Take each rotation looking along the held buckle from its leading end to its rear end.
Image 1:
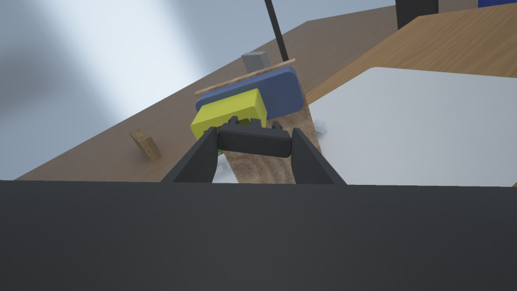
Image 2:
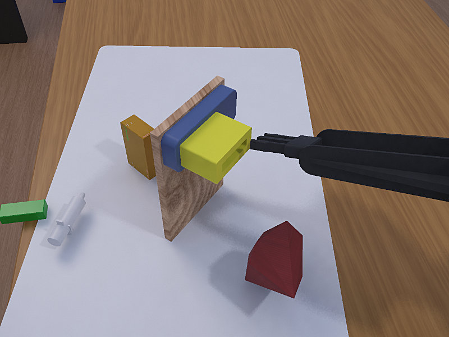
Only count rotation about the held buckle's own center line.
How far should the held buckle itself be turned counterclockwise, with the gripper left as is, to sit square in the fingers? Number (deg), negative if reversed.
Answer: -7
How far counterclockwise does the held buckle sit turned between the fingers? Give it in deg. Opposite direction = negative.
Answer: 7
